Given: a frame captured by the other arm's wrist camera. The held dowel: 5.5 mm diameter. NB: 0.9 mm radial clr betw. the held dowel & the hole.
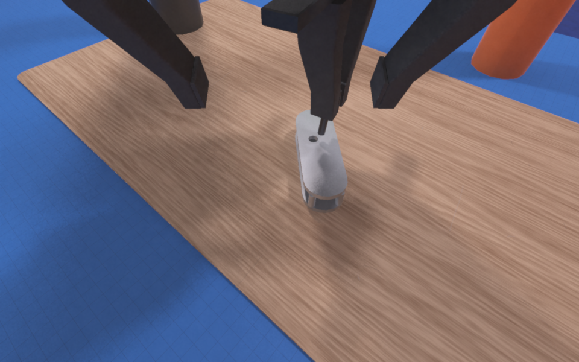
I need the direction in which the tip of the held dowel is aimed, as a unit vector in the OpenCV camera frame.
[-0.10, 0.66, 0.75]
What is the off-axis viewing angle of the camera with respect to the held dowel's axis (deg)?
52.1°
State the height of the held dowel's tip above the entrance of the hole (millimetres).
7.8 mm
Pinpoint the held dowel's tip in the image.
(321, 133)
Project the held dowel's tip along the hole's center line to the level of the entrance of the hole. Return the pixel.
(320, 140)
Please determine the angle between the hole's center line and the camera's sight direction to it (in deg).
46.8°
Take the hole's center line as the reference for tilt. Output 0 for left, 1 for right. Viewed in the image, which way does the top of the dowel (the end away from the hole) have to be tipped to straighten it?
0
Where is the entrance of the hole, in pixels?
(313, 138)
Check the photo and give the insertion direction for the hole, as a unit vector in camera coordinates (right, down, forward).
[0.00, 0.62, 0.79]
